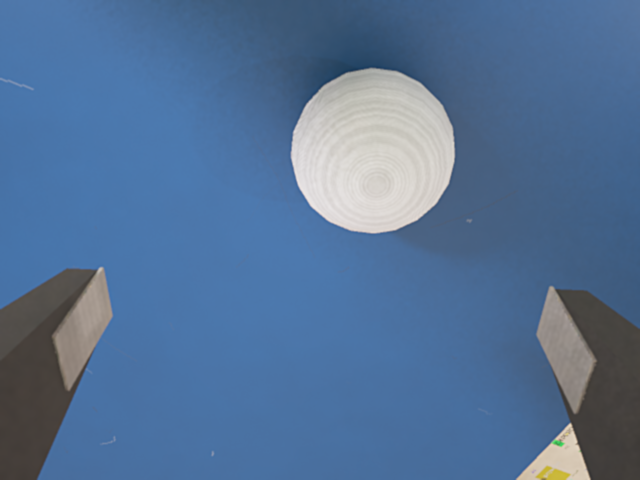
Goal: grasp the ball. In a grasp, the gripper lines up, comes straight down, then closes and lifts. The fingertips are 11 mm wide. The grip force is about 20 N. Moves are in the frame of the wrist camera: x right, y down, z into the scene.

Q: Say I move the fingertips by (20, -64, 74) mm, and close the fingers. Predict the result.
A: A finger catches its edge, and pushes it aside.

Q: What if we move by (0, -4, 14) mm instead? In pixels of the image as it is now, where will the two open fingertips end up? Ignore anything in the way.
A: (136, 266) and (517, 282)

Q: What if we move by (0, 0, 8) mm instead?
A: (123, 288) and (526, 305)
